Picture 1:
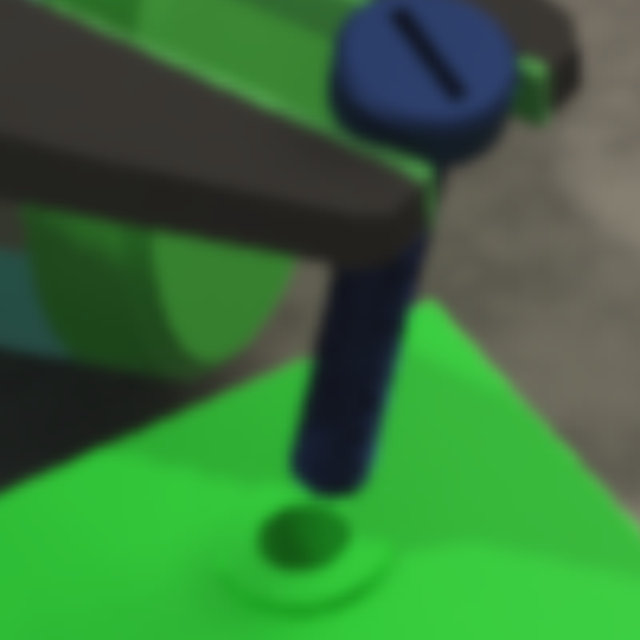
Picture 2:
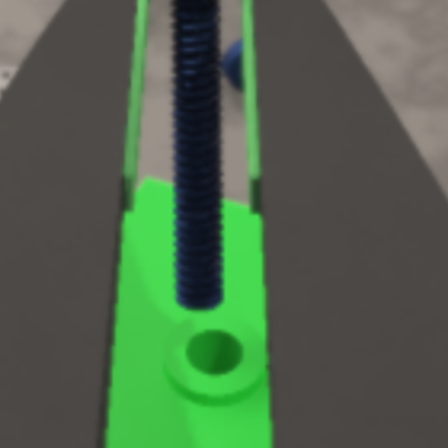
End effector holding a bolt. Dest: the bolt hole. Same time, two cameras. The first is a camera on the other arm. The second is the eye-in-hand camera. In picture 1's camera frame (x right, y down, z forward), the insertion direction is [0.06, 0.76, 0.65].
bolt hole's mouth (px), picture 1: [302, 537]
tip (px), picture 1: [329, 468]
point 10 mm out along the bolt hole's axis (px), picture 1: [290, 435]
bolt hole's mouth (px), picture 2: [214, 351]
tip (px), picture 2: [199, 299]
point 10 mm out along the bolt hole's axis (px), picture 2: [214, 284]
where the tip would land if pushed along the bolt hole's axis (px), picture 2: [199, 341]
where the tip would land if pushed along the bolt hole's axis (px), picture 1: [336, 531]
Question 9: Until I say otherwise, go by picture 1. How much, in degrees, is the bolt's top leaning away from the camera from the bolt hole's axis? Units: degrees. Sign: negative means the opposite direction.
-10
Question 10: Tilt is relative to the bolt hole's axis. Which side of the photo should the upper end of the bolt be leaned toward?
The left.
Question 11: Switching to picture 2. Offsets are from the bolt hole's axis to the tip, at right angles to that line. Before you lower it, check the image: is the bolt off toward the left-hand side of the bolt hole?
Yes
